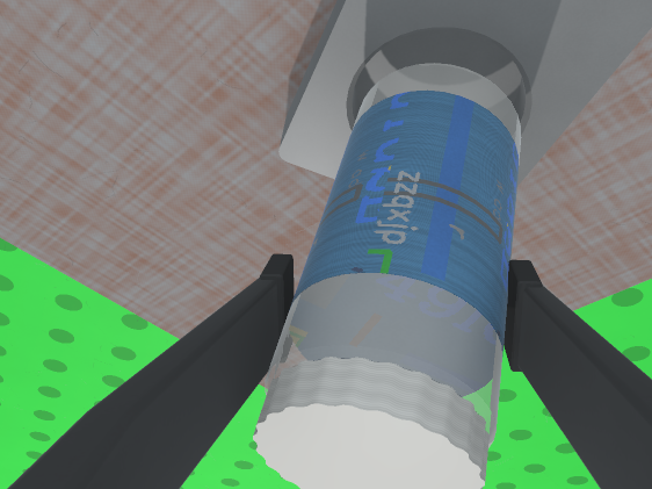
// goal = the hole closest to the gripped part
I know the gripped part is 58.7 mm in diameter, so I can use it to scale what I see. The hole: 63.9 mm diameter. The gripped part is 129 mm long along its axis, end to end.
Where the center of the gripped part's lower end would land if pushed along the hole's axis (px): [437, 113]
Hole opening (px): [437, 110]
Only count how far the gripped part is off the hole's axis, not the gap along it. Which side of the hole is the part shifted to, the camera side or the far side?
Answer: The far side, 1.3 mm.
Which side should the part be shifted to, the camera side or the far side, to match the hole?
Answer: The camera side, 1.3 mm.
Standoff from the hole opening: 10.7 mm
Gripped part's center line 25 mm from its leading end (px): [428, 176]
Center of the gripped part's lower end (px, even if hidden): [438, 131]
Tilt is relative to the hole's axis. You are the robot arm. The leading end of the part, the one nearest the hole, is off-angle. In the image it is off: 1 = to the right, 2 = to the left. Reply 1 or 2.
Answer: 1
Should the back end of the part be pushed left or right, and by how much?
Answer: Right, 8°
